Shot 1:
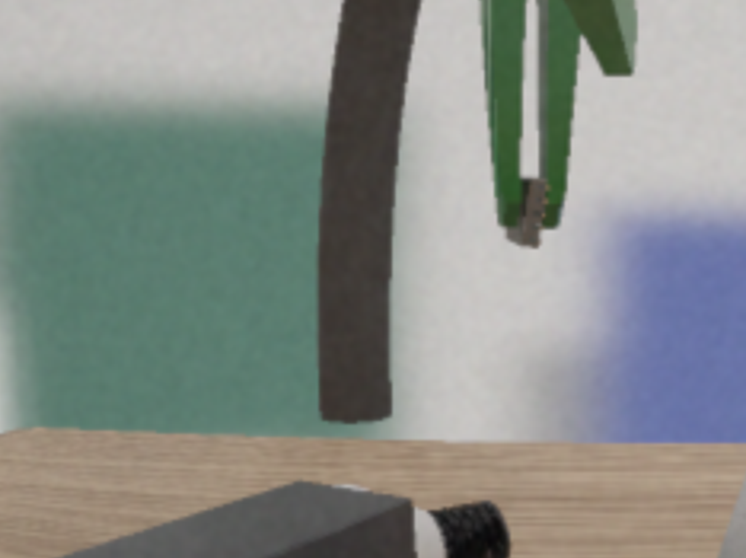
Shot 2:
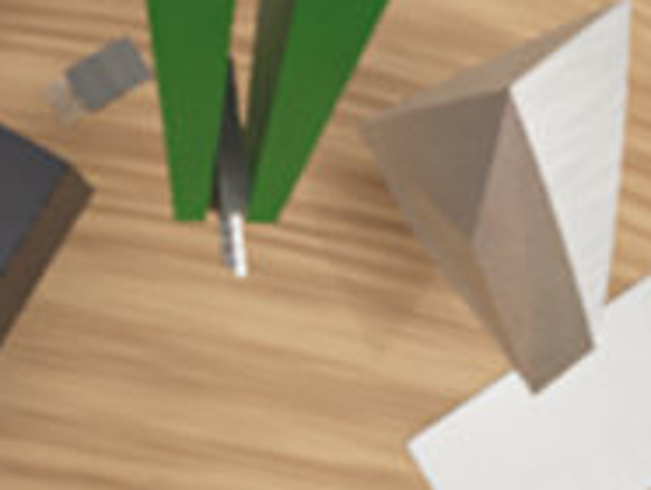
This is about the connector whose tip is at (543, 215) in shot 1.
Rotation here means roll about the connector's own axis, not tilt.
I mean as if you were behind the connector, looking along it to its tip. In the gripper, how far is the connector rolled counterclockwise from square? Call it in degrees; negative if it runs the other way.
5.7
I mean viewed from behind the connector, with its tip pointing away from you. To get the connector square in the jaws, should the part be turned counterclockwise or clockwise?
clockwise
